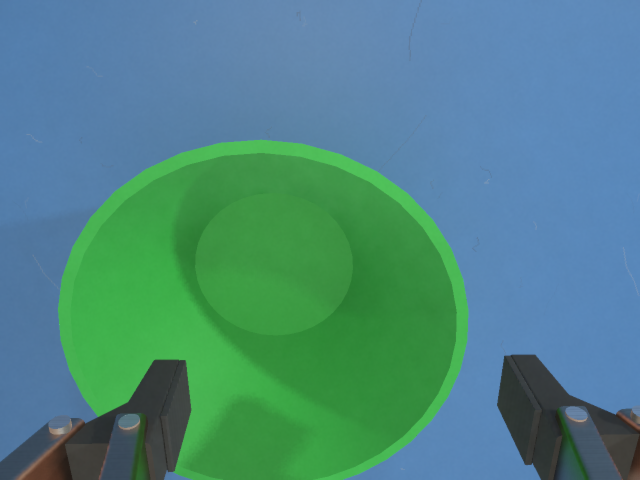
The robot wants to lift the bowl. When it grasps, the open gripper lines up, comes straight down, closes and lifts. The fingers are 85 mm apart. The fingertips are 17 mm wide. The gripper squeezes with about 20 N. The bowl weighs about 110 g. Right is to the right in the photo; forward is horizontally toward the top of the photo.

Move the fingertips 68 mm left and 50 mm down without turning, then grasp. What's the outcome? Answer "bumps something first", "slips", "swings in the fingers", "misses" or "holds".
swings in the fingers

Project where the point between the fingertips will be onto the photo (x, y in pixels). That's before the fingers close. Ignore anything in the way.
(141, 297)

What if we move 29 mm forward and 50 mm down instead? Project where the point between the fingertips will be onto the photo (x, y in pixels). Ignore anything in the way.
(337, 219)
